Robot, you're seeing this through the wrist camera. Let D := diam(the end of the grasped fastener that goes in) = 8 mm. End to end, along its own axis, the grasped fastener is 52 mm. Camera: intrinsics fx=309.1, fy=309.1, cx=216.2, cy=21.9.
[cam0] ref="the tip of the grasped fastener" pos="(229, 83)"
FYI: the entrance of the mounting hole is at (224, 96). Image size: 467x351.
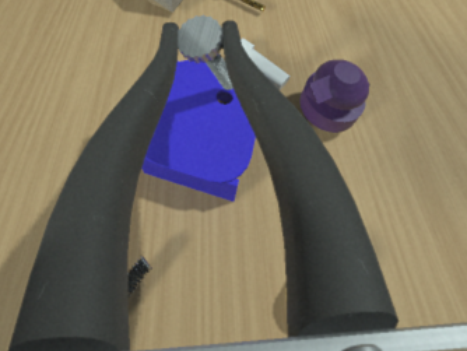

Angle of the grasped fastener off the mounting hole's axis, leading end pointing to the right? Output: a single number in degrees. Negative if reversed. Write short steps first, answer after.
Leading end at (229, 83)
50 mm back along its center line: (200, 38)
If it were straight, that would be at (234, 19)
The difference has a component of 32.3 px to the left
At about 2.45 px/mm, that's 32.3 / 2.45 = 13.2 mm
Its back end leans asin(13.2 / 50) = 15° that way, so its leading end points to the right
Answer: +15

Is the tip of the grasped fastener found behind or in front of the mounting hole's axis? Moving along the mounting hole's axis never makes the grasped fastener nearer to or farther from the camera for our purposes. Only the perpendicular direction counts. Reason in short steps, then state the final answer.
Leading end at (229, 83), mounting hole at (224, 96)
Gap along the axis ≈ 9.3 mm
Pushed straight in, it lands at (228, 92)
Its miss has a component of 4.9 px away from the viewer
Scale that way ≈ 1.62 px/mm
Offset = 4.9 / 1.62 = 3.0 mm
Answer: Behind

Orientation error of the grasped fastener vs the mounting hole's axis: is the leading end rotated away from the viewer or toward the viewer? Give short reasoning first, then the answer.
Leading end at (229, 83)
50 mm back along its center line: (200, 38)
If it were straight, that would be at (234, 19)
The difference has a component of 17.1 px toward the viewer
At about 1.85 px/mm, that's 17.1 / 1.85 = 9.2 mm
Its back end leans asin(9.2 / 50) = 11° that way, so its leading end points away from the viewer
Answer: Away

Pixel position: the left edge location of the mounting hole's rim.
(216, 95)

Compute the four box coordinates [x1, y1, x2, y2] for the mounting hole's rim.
[216, 89, 233, 104]

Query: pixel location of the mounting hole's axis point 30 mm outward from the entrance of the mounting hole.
(226, 65)

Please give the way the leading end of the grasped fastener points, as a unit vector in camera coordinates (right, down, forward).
[0.27, 0.52, 0.81]
